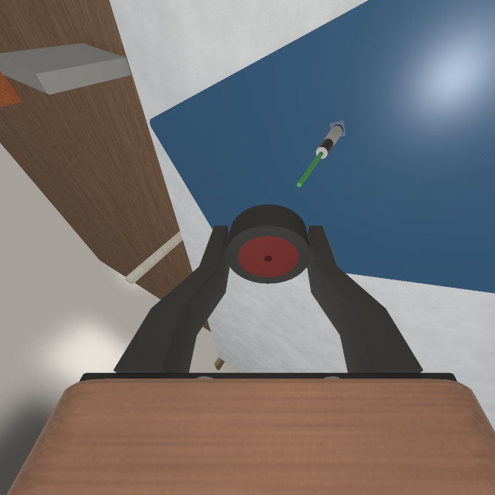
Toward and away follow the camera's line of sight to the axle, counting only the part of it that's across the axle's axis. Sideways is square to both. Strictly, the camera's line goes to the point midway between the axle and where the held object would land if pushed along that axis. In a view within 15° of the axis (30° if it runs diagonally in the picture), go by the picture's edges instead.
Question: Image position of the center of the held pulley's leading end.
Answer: x=268, y=235
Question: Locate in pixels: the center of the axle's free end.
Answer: x=298, y=185
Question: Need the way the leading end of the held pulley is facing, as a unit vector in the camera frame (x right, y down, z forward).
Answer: [0.00, -0.72, 0.70]
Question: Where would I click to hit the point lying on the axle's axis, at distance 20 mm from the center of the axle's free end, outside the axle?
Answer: x=286, y=202
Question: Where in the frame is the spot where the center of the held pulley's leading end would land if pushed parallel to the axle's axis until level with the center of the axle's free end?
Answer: x=299, y=190
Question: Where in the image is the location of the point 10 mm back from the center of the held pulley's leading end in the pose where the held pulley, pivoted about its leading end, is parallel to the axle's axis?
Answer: x=260, y=247
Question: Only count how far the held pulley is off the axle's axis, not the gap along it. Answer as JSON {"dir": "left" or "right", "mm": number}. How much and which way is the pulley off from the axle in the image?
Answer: {"dir": "right", "mm": 2.4}
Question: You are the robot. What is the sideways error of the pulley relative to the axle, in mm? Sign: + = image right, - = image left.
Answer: +2.4 mm
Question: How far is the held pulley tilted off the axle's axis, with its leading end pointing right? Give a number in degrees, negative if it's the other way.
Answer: -22
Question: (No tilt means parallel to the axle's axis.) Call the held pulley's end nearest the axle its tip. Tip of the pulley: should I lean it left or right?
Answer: Right.
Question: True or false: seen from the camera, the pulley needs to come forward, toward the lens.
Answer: True
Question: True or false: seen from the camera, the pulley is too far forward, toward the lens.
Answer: False
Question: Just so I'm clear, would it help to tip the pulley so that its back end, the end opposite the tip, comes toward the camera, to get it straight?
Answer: No
